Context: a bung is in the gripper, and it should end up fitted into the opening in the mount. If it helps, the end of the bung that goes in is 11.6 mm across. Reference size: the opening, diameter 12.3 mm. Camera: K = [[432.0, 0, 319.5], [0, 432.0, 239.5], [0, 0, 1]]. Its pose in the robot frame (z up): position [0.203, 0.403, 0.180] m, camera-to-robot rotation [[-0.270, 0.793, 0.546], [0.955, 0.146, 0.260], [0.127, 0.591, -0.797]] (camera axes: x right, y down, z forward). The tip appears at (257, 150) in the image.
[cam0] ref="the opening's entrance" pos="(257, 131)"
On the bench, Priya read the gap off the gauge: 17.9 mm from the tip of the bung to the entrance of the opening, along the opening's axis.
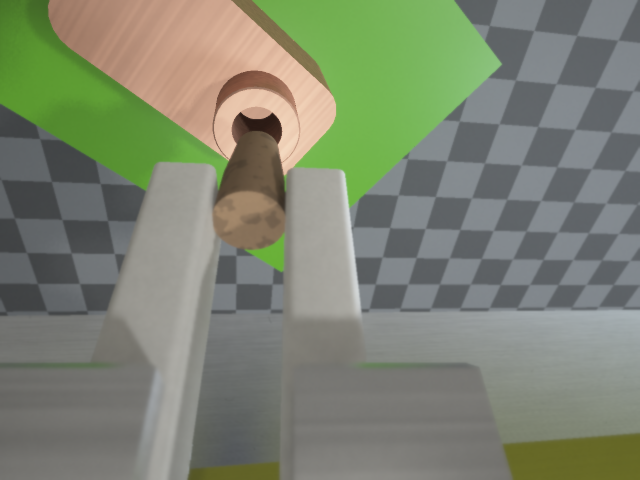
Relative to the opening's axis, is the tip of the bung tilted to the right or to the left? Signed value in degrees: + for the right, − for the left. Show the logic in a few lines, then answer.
Tip at (257, 150)
20 mm back along its center line: (251, 206)
If it were straight, that would be at (258, 200)
The difference has a component of 8.1 px to the left
At about 5.85 px/mm, that's 8.1 / 5.85 = 1.4 mm
Its tail end leans asin(1.4 / 20) = 4° that way, so its tip points to the right
Final answer: 4
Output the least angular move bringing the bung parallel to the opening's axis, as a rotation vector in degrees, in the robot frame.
[-3, -5, 0]
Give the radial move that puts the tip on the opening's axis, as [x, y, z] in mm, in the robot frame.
[3.1, 0.7, 0.0]
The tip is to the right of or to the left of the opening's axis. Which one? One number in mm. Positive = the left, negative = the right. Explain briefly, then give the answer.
Tip at (257, 150), opening at (257, 131)
Gap along the axis ≈ 17.9 mm
Pushed straight in, it lands at (256, 119)
Its miss has a component of 0.1 px to the left
Scale that way ≈ 4.14 px/mm
Offset = 0.1 / 4.14 = 0.0 mm
Final answer: 0.0
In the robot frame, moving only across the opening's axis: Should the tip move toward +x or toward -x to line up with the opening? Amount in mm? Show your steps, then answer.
Move to the right ≈ 0.0 mm, along [-0.21, 0.98, 0.00]
Move away from the viewer ≈ 3.1 mm, along [0.98, 0.21, 0.00]
x: 0.0 × -0.21 + 3.1 × 0.98 = 3.0 mm
Final answer: +x, 3.0 mm
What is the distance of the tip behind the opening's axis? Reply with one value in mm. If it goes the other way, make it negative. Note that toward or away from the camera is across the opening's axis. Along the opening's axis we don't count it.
-3.1
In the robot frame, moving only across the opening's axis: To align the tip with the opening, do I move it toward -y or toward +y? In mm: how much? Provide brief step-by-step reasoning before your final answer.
Move to the right ≈ 0.0 mm, along [-0.21, 0.98, 0.00]
Move away from the viewer ≈ 3.1 mm, along [0.98, 0.21, 0.00]
y: 0.0 × 0.98 + 3.1 × 0.21 = 0.7 mm
Final answer: +y, 0.7 mm
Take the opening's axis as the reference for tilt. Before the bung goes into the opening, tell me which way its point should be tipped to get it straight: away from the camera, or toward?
Away
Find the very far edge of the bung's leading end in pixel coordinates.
(258, 168)
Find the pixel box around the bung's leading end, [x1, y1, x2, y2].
[236, 130, 278, 168]
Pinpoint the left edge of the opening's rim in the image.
(231, 131)
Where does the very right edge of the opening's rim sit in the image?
(282, 131)
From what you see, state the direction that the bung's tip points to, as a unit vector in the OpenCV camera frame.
[-0.05, -0.65, 0.76]
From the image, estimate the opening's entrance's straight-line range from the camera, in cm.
11.1 cm
